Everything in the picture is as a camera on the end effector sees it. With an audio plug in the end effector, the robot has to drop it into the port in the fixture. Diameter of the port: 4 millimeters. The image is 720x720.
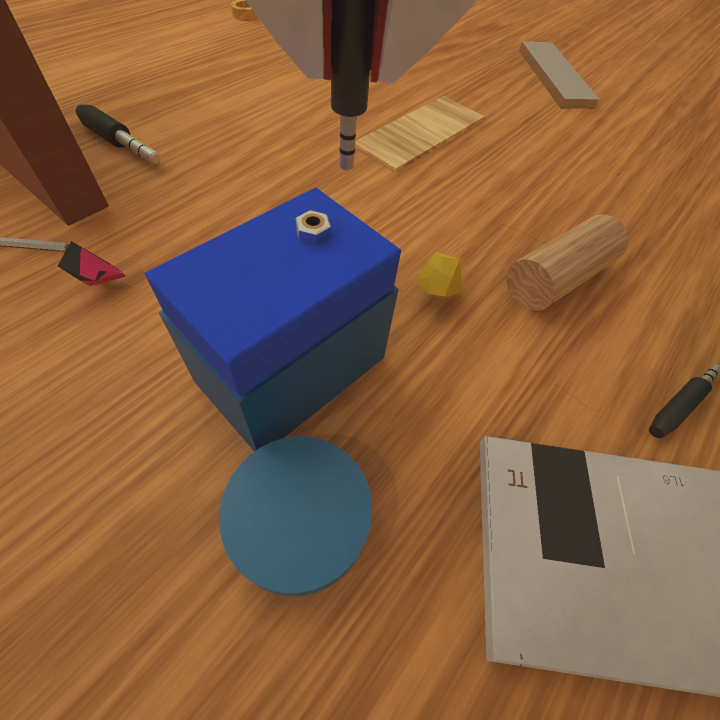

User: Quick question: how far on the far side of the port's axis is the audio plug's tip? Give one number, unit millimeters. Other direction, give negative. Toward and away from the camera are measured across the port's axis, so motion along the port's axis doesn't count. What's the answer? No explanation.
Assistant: -2
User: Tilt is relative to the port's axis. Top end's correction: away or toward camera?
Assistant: away
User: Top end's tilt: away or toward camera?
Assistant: toward
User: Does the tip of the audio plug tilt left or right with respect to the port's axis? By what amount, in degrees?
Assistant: 0 degrees
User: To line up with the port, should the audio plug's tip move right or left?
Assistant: Left
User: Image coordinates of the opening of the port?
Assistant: (313, 221)
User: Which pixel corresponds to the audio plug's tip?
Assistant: (346, 167)
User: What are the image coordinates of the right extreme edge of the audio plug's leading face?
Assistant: (351, 167)
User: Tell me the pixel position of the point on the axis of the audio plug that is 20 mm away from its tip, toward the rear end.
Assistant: (350, 74)
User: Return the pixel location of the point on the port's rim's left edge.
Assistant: (305, 220)
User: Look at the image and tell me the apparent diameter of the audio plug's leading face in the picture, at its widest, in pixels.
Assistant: 10
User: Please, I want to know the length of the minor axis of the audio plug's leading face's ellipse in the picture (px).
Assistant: 7
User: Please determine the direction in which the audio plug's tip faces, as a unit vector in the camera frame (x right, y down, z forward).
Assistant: [-0.07, 0.50, 0.86]
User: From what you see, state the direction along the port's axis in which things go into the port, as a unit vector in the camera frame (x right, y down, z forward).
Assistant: [-0.07, 0.55, 0.83]
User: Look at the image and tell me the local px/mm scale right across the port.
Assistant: 3.7
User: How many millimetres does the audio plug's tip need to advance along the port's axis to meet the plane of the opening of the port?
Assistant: 17 mm
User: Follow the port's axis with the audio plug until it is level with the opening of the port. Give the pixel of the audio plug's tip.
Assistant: (343, 227)
